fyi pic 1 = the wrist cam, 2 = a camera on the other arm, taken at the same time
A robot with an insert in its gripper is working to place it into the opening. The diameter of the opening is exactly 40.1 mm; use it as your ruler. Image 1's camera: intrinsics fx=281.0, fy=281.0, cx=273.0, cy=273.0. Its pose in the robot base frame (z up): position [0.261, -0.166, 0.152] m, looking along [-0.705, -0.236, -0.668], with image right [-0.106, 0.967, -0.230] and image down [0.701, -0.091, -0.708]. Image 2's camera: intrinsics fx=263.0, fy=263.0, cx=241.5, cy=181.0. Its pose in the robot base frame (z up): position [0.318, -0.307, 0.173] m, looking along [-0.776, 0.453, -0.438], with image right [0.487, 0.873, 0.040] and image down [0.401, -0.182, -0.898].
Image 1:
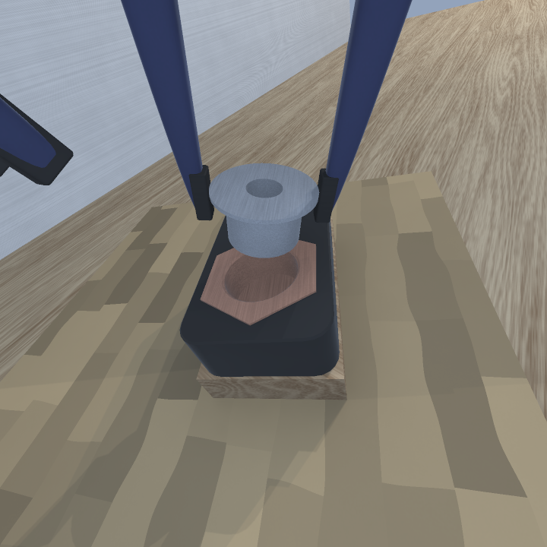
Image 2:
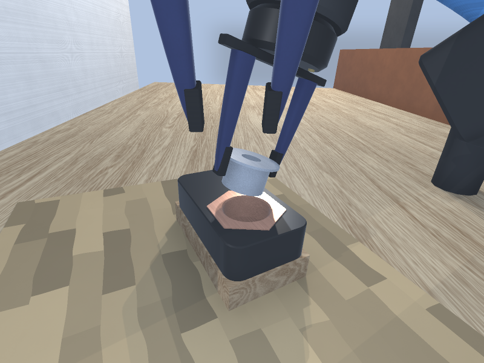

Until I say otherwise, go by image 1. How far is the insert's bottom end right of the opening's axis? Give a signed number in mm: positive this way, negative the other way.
+8
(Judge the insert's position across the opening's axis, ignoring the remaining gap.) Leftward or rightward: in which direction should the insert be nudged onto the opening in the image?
Leftward
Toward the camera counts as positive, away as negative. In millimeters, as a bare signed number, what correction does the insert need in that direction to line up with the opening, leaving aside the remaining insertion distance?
13
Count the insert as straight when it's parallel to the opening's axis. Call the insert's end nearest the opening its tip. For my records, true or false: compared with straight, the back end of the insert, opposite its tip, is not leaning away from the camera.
True
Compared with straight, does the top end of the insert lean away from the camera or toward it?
toward
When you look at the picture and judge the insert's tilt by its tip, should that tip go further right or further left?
The tip should go further right.
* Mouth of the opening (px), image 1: (260, 270)
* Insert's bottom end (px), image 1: (263, 233)
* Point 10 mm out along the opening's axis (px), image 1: (254, 256)
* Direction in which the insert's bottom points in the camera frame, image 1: [-0.03, 0.69, 0.72]
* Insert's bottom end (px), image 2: (242, 186)
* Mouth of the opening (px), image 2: (246, 207)
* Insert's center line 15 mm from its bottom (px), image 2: (247, 170)
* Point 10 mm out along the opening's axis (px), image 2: (247, 197)
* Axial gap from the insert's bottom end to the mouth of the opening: 13 mm
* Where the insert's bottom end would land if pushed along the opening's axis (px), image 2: (241, 198)
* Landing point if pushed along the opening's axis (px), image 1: (269, 252)
